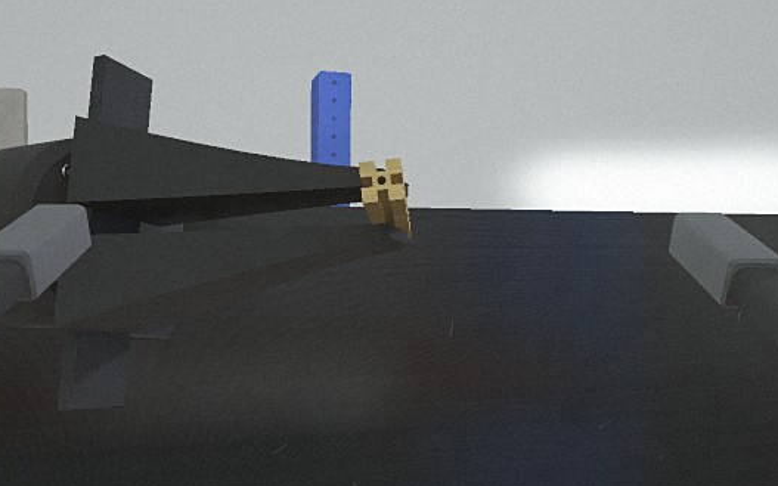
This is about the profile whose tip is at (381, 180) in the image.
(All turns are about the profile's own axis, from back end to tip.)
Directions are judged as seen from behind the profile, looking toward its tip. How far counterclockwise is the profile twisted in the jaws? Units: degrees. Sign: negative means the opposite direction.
-7
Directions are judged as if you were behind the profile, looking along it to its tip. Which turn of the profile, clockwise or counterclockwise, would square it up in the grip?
counterclockwise
